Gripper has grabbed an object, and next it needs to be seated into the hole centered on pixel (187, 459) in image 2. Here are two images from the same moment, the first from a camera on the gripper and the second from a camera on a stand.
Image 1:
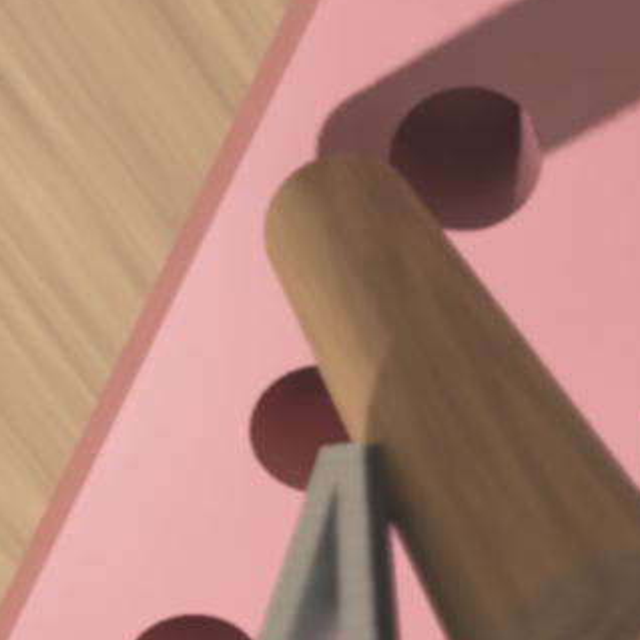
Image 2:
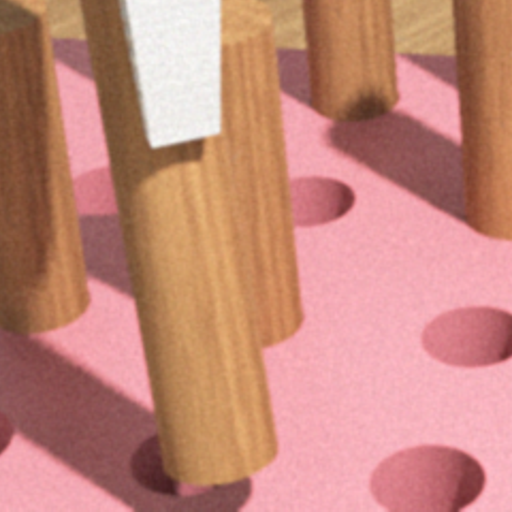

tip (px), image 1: (341, 228)
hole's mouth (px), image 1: (466, 160)
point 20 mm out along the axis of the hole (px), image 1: (487, 245)
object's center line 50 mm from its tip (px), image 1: (514, 514)
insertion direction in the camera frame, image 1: [-0.09, -0.36, 0.93]
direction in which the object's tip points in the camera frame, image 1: [-0.27, -0.32, 0.91]
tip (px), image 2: (221, 456)
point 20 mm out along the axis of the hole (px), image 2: (169, 325)
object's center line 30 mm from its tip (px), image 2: (180, 222)
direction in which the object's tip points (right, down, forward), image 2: [0.14, 0.95, 0.27]
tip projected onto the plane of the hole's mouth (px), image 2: (228, 511)
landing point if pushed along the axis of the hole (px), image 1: (340, 194)

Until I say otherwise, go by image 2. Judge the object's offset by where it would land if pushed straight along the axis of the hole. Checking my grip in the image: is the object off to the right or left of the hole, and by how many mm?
Right, 4 mm

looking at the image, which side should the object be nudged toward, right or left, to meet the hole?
left

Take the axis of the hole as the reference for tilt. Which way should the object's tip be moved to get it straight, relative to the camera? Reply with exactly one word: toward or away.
away

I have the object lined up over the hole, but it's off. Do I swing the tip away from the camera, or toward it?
Away from the camera.

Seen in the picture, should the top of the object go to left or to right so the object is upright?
right

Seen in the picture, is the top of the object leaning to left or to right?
left

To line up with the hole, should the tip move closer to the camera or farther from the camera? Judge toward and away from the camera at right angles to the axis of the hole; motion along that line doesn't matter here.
farther

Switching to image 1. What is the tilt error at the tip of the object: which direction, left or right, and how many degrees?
Left, 11°
